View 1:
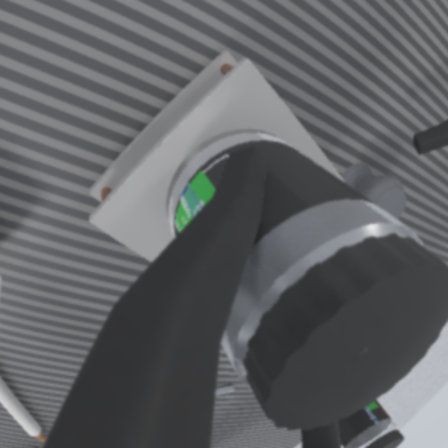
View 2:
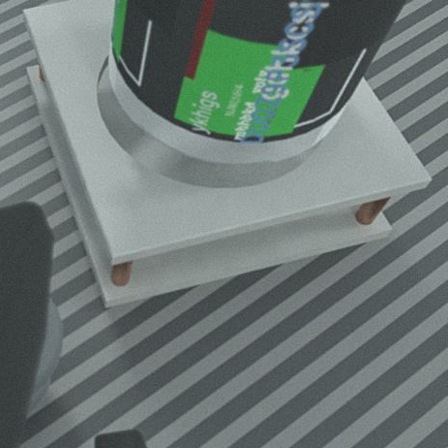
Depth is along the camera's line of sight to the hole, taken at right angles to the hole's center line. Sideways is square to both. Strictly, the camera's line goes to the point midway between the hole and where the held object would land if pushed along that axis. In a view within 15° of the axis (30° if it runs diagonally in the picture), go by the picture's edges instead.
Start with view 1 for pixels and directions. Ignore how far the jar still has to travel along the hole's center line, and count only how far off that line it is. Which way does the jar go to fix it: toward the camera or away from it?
Away from the camera, 2.1 mm.
